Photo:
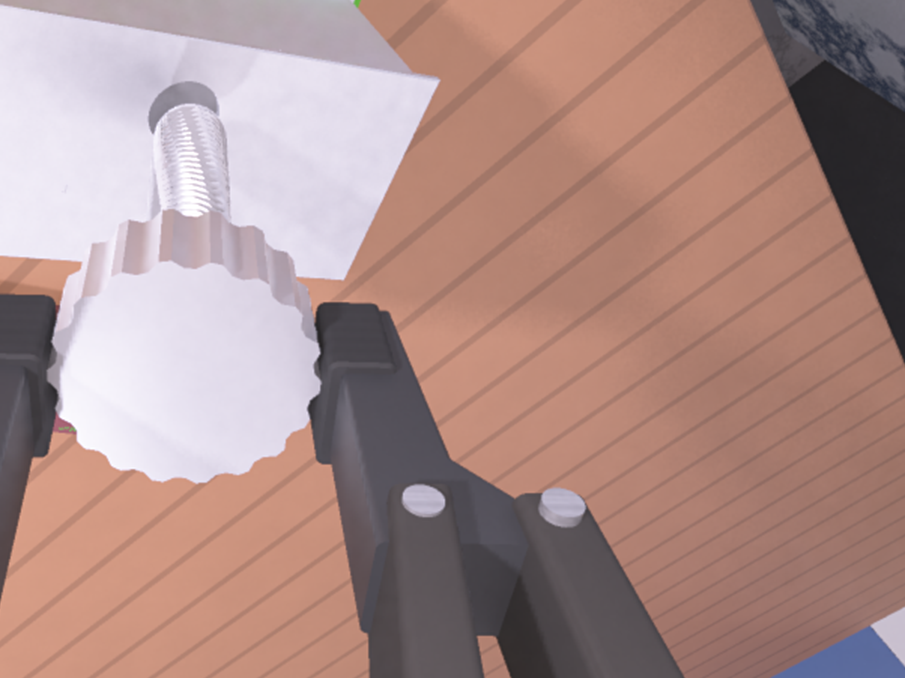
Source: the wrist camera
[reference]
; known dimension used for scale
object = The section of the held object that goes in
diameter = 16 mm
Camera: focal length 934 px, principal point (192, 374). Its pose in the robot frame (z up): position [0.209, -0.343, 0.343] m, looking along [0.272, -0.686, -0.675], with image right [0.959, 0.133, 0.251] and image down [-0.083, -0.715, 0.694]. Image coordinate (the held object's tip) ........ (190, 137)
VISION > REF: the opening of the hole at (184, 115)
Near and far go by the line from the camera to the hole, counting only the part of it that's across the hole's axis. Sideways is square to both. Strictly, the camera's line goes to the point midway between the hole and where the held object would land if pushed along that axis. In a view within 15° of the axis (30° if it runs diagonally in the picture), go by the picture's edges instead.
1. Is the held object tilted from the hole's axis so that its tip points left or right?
right

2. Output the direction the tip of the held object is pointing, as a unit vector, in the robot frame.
[0.28, -0.14, -0.95]

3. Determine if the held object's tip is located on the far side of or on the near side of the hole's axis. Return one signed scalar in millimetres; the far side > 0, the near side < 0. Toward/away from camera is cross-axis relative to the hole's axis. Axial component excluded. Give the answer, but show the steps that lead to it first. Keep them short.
Tip at (190, 137), hole at (184, 115)
Gap along the axis ≈ 9.3 mm
Pushed straight in, it lands at (180, 115)
Its miss has a component of 1.6 px to the near side
Scale that way ≈ 3.85 px/mm
Offset = 1.6 / 3.85 = 0.4 mm
=> -0.4

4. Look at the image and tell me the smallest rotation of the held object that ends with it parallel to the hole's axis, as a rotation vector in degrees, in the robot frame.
[8, 16, 0]

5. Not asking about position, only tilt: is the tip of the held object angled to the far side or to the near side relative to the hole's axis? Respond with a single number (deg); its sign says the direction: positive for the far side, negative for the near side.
15

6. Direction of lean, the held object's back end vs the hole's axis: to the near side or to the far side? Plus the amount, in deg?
near side, 15°
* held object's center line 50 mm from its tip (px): (187, 246)
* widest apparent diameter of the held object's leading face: 66 px
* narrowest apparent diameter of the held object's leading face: 63 px
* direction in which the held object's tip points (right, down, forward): [0.01, -0.59, 0.81]
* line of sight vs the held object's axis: 22°
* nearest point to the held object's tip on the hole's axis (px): (194, 137)
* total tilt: 18°
